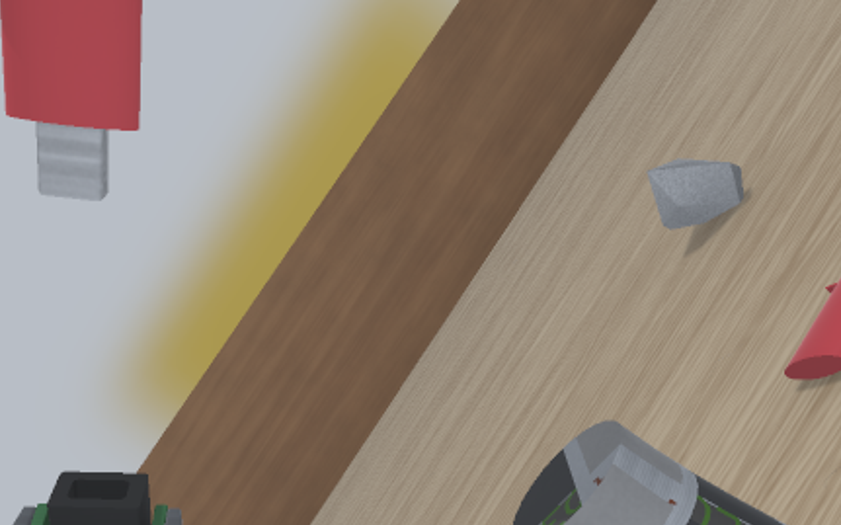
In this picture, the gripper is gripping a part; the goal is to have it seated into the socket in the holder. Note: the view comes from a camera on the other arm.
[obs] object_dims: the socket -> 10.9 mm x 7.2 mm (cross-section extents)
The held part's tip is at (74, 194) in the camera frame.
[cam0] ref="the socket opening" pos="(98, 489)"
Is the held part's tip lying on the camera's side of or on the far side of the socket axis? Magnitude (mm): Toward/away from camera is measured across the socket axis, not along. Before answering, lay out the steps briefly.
Tip at (74, 194), socket at (98, 489)
Gap along the axis ≈ 49.1 mm
Pushed straight in, it lands at (101, 457)
Its miss has a component of 31.9 px away from the camera
Scale that way ≈ 2.45 px/mm
Offset = 31.9 / 2.45 = 13.0 mm
So: far side, 13.0 mm
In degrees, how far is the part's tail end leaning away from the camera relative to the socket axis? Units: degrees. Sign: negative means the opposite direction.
0
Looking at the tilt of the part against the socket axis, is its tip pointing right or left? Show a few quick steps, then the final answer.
Tip at (74, 194)
20 mm back along its center line: (71, 57)
If it were straight, that would be at (59, 57)
The difference has a component of 11.9 px right
At about 6.55 px/mm, that's 11.9 / 6.55 = 1.8 mm
Its tail end leans asin(1.8 / 20) = 5° that way, so its tip points left
So: left
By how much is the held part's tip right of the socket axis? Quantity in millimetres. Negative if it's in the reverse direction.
+1.1
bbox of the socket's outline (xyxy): [65, 479, 130, 499]
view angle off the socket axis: 61°
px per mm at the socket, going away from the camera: 2.6
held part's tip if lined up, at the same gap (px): (69, 213)
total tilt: 5°
